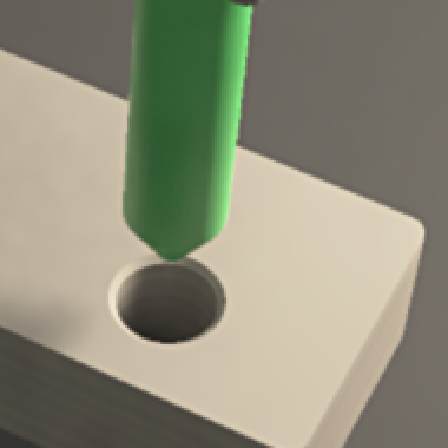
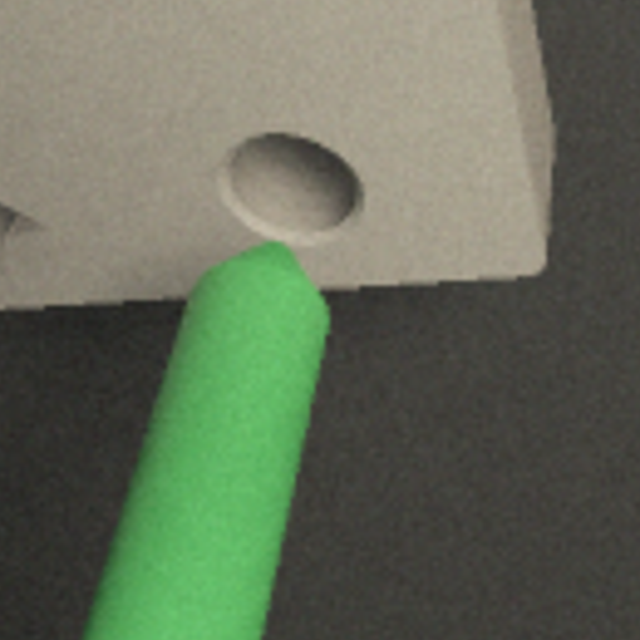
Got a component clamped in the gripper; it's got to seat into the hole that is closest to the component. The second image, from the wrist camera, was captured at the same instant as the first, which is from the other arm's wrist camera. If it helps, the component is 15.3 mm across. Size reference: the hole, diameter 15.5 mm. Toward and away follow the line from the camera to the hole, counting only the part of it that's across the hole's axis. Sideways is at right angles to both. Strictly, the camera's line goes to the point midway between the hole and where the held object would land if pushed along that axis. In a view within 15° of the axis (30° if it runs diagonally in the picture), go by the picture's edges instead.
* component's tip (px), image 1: (171, 250)
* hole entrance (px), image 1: (167, 298)
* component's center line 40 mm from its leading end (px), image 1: (188, 57)
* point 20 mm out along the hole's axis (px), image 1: (175, 210)
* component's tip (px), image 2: (275, 253)
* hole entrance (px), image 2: (291, 191)
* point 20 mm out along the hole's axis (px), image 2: (261, 308)
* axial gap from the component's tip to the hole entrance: 11.1 mm
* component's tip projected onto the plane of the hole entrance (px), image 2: (291, 191)
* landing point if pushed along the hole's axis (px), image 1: (167, 298)
